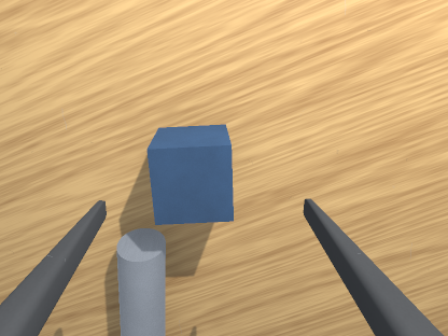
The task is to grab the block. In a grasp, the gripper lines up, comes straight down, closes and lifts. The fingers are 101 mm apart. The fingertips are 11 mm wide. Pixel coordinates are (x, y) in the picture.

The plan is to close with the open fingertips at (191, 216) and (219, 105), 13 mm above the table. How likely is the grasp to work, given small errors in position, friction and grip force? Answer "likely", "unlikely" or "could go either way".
likely
